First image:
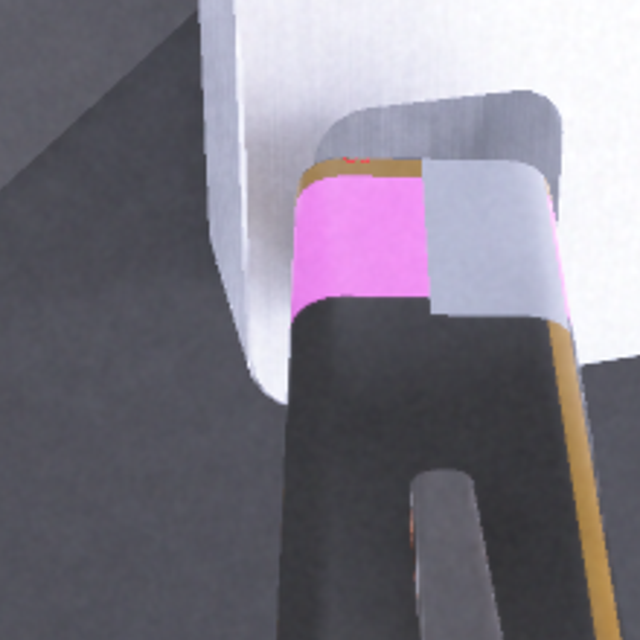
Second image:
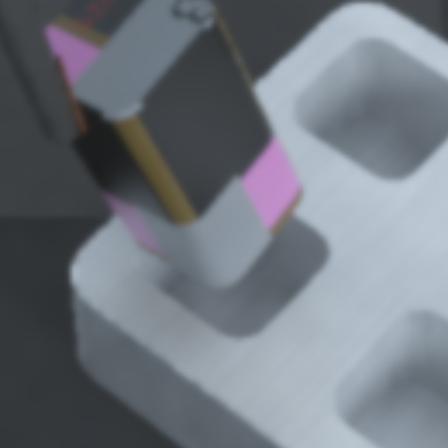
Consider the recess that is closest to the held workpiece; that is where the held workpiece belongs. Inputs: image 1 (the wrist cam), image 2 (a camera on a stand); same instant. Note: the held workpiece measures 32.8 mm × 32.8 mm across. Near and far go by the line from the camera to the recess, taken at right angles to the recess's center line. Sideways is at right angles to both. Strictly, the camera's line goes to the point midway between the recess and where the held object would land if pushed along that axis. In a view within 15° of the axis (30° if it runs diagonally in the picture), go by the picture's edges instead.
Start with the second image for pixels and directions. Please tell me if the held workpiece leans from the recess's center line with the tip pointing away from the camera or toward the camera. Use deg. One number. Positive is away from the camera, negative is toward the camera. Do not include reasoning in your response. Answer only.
1
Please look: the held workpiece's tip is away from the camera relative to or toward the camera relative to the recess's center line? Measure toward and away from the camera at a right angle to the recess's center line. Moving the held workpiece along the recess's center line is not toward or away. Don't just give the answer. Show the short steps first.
The second image: tip at (218, 213), recess at (233, 255)
The first image: tip at (418, 246), recess at (439, 213)
Let g be the gap along the axis, d the offset away from the second image's camera, and s the offset to the right in the second image
s ≈ -3.9 mm
In the second image it looks 9.4 mm out along the axis: 0.56 g + 0.83 d + 0.01 s = 9.4
In the first image it looks 2.3 mm out along the axis: 0.59 g - 0.79 d - 0.15 s = 2.3
Solving: g = 9.5 mm, d = 4.9 mm
Answer: Away
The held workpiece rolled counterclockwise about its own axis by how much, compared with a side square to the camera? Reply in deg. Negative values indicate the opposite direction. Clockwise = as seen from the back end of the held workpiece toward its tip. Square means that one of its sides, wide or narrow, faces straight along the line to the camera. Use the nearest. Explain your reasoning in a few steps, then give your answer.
Across its tip, its midline runs from (176, 265) to (258, 162)
Square to the camera, that would run from (158, 247) to (277, 178)
So it's rolled about 26° counterclockwise
Answer: 26
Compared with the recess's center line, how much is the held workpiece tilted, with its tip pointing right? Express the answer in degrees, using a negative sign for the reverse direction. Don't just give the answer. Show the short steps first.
Tip at (218, 213)
50 mm back along its center line: (143, 84)
If it were straight, that would be at (222, 75)
The difference has a component of 78.2 px left
At about 4.8 px/mm, that's 78.2 / 4.8 = 16.3 mm
Its back end leans asin(16.3 / 50) = 19° that way, so its tip points right
Answer: 19
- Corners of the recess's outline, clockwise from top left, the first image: (314, 114), (566, 84), (552, 301), (316, 338)
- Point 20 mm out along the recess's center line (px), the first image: (487, 293)
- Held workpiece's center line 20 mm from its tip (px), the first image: (425, 365)
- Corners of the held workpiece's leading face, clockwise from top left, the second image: (209, 137), (310, 188), (226, 293), (127, 237)
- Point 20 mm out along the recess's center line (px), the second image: (235, 205)
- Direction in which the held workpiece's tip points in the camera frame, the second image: [0.30, 0.58, 0.76]
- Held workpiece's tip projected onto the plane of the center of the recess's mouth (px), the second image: (217, 236)
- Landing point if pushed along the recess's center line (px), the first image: (398, 209)
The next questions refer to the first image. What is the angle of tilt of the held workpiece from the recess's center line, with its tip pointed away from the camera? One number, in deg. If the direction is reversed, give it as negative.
-5
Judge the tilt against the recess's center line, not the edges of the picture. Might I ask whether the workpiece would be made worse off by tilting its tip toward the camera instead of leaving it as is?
Yes
